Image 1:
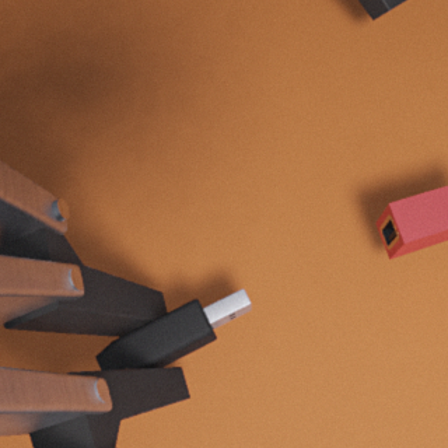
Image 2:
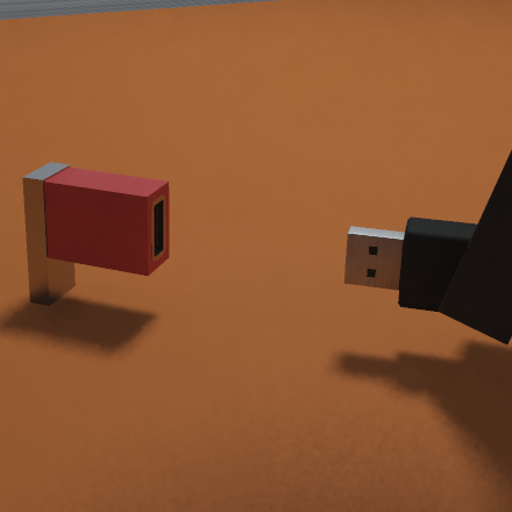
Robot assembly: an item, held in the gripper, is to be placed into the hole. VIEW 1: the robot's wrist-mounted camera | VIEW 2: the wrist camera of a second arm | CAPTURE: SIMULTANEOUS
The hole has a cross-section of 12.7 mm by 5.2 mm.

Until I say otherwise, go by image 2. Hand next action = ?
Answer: Swing the item's back end 2° toward the bottom of the picture and 6° toward the viewer, pivoting on its tip. Move the item 1 mm toward the bottom of the picture and 5 mm toward the viewer. Then push it straight in.
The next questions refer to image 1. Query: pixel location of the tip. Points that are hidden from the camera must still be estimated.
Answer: (248,299)
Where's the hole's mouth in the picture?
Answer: (389,233)
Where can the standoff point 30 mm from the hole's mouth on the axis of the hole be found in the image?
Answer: (288,266)
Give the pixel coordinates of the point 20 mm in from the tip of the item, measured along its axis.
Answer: (181,332)
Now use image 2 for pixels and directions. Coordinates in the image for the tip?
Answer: (346,254)
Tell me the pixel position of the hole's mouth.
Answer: (158,228)
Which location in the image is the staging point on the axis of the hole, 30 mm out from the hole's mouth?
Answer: (283,248)
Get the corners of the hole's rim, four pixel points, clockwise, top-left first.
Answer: (153,206), (163,198), (163,249), (154,257)
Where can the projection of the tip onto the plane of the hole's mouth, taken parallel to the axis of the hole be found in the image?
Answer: (166,225)
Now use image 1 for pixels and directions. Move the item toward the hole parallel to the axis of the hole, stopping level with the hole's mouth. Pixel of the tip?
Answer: (394,248)
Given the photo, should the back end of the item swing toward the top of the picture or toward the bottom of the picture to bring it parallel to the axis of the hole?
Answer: Up
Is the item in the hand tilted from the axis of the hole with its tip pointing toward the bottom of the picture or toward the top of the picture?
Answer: Up
